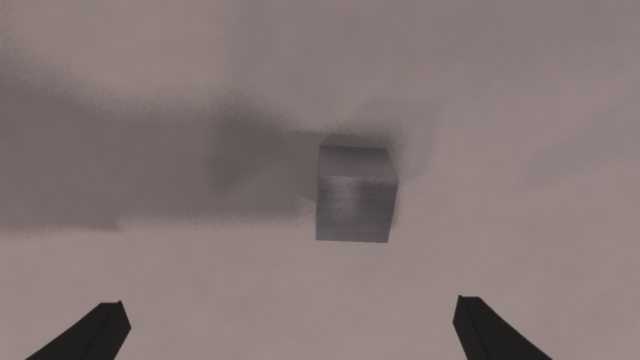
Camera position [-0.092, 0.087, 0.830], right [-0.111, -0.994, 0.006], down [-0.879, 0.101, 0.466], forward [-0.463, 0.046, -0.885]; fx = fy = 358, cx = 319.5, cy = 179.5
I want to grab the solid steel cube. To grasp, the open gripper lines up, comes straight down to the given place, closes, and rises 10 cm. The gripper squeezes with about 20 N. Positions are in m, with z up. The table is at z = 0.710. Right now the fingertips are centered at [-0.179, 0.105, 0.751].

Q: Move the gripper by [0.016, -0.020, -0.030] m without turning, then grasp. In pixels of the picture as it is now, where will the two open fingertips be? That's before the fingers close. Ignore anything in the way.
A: [203, 213] and [486, 208]

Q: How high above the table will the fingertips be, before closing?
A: 0.011 m

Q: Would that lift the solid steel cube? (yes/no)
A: yes

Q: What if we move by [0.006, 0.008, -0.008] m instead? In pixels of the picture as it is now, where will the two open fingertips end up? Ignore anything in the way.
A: [107, 283] and [422, 278]

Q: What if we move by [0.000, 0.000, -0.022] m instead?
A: [155, 266] and [434, 262]

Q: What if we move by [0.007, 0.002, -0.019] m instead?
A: [138, 255] and [430, 250]

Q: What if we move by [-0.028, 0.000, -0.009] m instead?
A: [165, 349] and [442, 344]
